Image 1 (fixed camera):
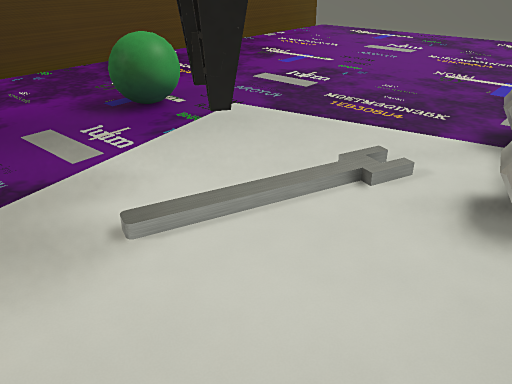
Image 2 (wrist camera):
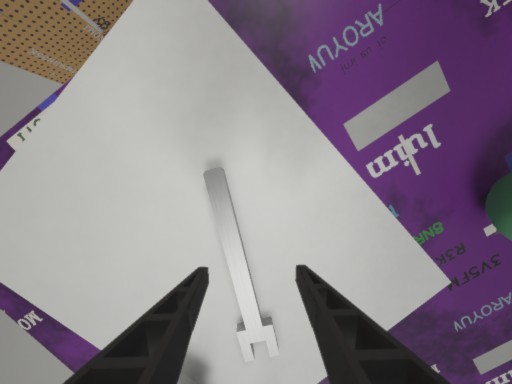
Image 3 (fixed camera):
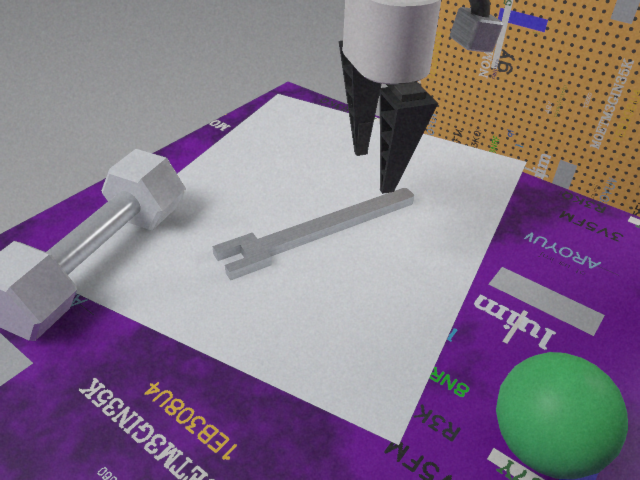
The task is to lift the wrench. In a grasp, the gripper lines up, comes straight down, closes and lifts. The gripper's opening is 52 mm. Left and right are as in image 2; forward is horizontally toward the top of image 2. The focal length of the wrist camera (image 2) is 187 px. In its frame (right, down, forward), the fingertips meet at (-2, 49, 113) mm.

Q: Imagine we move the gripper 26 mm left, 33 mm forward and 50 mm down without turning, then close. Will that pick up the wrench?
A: No.

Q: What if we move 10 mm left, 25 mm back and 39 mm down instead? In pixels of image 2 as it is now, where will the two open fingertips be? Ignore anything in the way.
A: (208, 271) and (271, 270)
